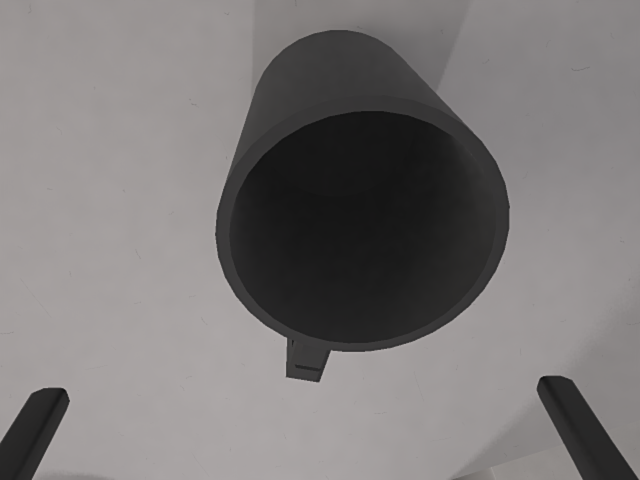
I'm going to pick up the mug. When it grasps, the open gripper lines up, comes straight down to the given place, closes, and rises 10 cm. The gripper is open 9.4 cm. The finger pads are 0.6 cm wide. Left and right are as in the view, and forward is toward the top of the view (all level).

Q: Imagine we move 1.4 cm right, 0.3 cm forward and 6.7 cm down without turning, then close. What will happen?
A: It's held firmly, and lifts cleanly.

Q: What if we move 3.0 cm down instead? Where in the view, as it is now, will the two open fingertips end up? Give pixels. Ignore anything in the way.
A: (116, 303) and (489, 296)

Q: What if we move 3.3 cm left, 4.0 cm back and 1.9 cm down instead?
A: (10, 449) and (357, 439)

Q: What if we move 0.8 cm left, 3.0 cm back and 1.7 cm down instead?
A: (94, 427) and (457, 417)

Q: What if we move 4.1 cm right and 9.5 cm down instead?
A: (287, 191) and (540, 188)

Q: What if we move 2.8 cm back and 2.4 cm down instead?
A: (131, 399) and (478, 390)
